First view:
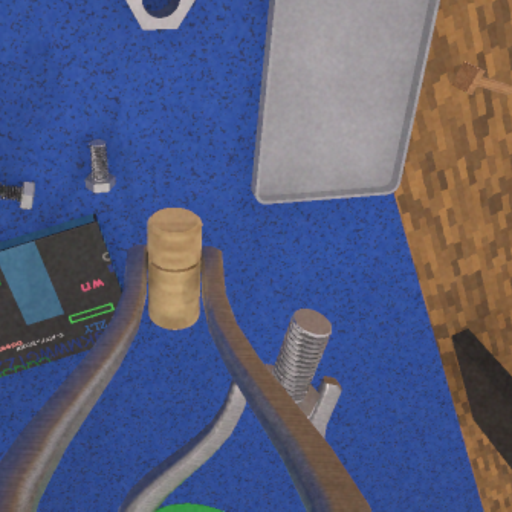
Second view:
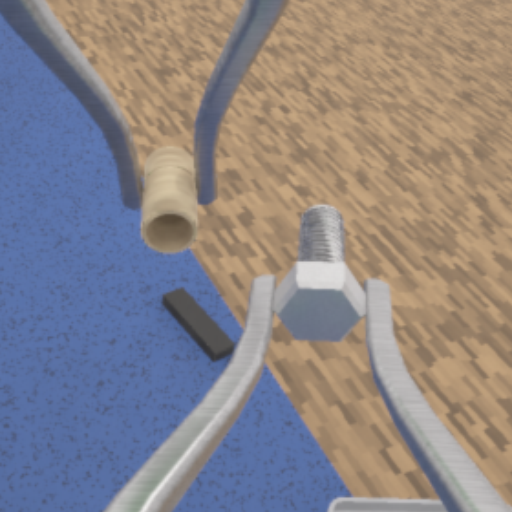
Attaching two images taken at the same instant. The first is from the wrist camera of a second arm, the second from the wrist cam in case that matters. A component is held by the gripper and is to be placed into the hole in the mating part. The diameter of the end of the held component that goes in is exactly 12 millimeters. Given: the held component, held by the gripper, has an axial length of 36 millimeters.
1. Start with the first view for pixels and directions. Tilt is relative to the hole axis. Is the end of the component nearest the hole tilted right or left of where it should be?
right
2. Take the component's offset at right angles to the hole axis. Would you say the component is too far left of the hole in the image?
No
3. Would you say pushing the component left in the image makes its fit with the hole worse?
No
